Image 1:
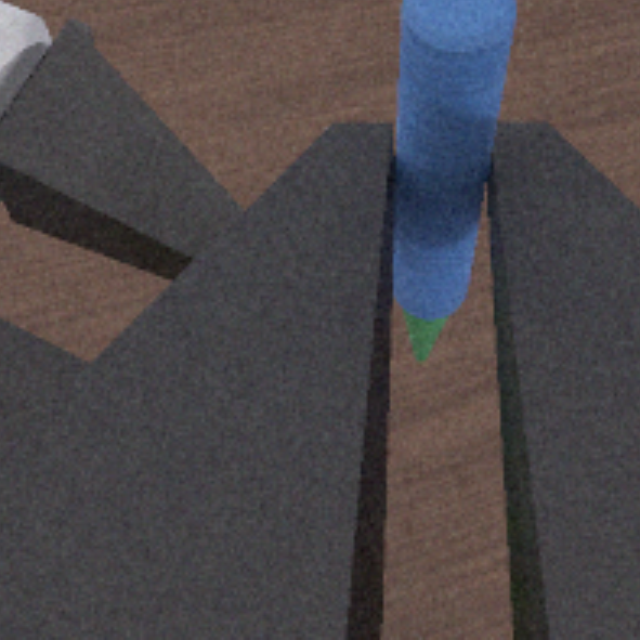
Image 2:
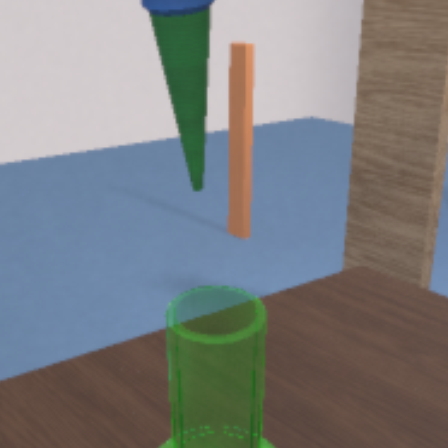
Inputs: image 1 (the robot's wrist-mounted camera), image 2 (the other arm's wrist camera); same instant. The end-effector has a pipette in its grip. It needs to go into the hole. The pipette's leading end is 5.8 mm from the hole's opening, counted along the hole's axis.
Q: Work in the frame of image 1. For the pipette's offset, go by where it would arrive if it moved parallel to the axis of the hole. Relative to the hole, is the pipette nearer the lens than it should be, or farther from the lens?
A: Nearer

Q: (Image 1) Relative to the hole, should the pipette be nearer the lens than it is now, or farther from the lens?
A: Farther

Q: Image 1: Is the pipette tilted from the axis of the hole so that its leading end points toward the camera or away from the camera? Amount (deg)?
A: toward, 4 degrees

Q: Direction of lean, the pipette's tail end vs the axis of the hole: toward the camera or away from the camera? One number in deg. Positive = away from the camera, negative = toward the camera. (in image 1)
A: 4

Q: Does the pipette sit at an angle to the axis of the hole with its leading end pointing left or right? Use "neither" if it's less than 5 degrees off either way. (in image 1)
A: neither
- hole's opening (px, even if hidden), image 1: (260, 324)
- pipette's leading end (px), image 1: (420, 356)
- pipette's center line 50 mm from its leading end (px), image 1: (437, 206)
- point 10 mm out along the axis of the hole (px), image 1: (255, 304)
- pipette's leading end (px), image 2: (198, 188)
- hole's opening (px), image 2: (215, 310)
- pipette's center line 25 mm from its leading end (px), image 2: (182, 30)
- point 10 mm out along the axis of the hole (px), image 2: (215, 246)
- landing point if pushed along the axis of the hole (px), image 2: (198, 220)
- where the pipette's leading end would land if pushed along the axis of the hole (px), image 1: (419, 367)
